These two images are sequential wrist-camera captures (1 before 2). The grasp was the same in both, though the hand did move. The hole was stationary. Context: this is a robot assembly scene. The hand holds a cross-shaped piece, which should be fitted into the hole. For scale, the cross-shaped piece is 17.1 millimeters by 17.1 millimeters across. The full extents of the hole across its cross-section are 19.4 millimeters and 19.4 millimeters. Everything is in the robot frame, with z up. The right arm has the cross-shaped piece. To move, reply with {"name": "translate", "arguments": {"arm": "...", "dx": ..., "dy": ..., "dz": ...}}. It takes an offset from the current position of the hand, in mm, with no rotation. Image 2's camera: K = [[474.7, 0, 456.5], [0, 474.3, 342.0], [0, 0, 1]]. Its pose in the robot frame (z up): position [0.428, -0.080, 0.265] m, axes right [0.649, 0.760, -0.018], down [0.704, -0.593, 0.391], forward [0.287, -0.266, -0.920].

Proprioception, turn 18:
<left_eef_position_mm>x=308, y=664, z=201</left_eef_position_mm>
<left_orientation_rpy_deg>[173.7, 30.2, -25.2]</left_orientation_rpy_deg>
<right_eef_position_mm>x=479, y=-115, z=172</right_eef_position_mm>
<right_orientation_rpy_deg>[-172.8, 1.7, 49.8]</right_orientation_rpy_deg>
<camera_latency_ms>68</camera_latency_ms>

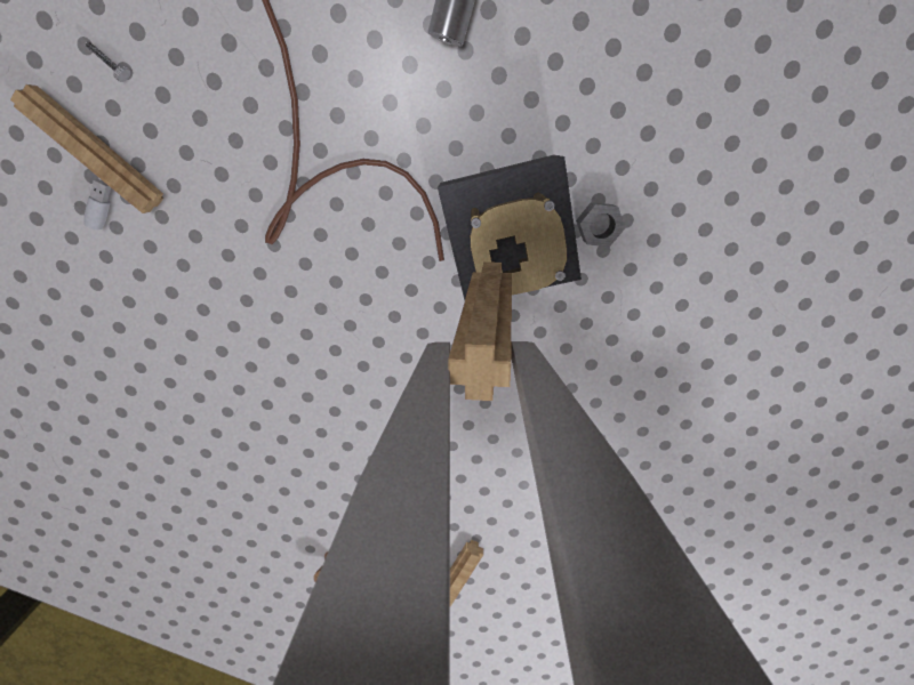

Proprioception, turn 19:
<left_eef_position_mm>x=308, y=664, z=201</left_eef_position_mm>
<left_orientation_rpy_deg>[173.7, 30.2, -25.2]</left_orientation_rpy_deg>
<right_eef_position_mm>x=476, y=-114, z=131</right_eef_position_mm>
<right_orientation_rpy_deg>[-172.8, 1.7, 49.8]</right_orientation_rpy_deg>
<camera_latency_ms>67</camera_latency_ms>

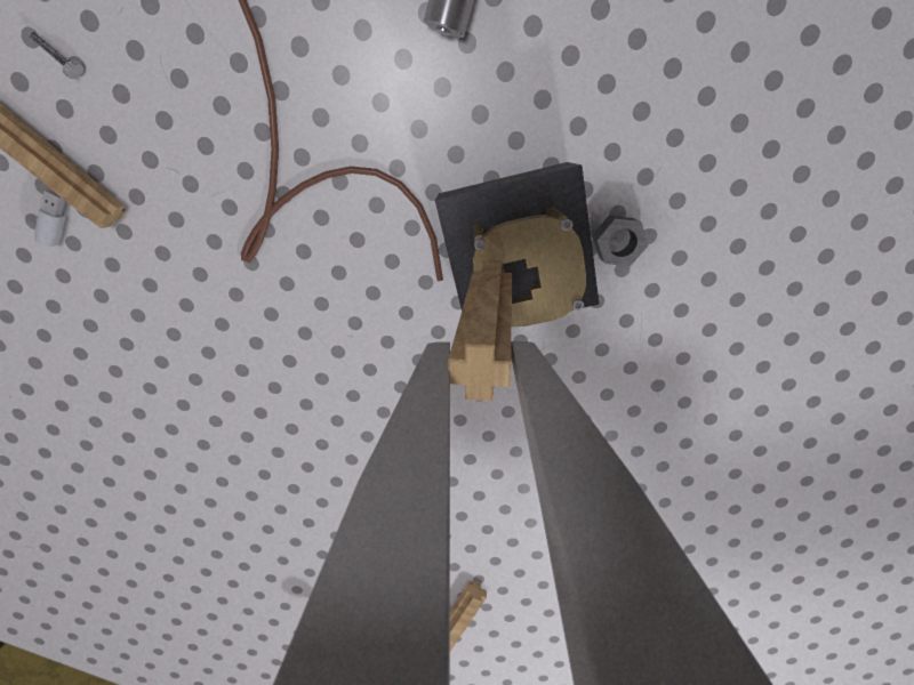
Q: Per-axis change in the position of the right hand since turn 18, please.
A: x=-3, y=1, z=-41
